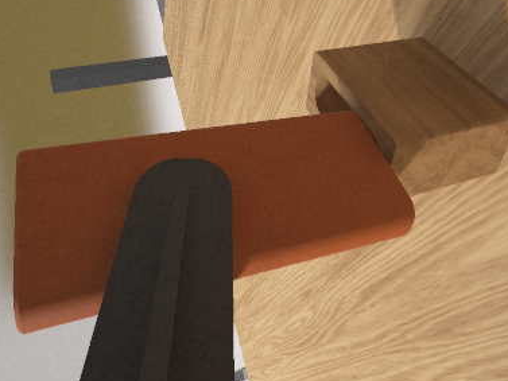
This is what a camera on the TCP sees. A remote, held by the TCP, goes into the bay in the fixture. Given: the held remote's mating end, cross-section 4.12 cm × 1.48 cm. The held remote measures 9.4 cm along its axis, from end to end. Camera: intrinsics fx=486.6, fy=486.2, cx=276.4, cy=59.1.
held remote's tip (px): (375, 168)
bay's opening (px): (343, 122)
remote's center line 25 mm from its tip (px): (300, 182)
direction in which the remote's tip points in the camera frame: [0.91, -0.06, 0.40]
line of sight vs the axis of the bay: 62°
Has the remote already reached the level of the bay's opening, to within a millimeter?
yes
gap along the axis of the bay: 0.8 mm
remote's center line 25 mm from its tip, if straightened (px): (299, 187)
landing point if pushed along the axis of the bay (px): (377, 167)
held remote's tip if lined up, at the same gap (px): (341, 122)
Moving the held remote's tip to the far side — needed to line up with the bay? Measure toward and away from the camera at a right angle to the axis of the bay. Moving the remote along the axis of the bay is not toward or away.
yes
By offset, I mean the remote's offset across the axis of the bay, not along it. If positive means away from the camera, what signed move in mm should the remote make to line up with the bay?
+13.9 mm
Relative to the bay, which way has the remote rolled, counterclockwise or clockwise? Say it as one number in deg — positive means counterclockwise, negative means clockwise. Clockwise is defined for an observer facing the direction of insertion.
-9
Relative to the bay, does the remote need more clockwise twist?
No.
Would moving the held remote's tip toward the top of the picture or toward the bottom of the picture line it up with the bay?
up
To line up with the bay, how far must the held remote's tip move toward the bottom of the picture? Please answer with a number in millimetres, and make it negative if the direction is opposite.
-15.9
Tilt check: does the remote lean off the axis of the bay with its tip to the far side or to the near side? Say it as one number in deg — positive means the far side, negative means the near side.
3
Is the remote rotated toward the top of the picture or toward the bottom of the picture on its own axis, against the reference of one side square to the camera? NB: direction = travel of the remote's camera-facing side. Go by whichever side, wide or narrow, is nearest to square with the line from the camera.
up
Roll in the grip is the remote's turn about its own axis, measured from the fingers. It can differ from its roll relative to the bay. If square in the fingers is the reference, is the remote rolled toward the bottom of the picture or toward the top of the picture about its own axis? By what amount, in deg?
9° down
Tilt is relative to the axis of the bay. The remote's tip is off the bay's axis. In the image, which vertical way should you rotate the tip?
Up
